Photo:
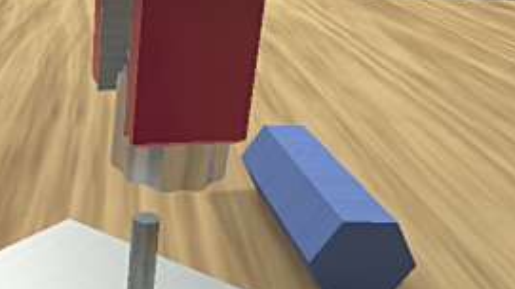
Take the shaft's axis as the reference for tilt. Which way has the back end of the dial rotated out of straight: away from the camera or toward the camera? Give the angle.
Toward the camera, 9°
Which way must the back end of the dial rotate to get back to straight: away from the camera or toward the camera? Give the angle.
Away from the camera, 9°
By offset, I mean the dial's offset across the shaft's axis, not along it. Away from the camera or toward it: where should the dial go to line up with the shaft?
Toward it
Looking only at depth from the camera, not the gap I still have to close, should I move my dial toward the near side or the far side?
Toward the near side.
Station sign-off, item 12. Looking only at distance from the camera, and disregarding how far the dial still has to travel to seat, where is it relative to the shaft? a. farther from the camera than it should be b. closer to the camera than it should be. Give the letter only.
a
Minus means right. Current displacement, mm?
-3.6 mm
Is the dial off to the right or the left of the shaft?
It's off to the right.
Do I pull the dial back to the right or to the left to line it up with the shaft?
left
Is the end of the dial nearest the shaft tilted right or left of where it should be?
left
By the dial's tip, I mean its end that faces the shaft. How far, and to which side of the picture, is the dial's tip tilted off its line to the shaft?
2° to the left
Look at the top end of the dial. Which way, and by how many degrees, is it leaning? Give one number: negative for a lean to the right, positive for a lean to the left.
-2°
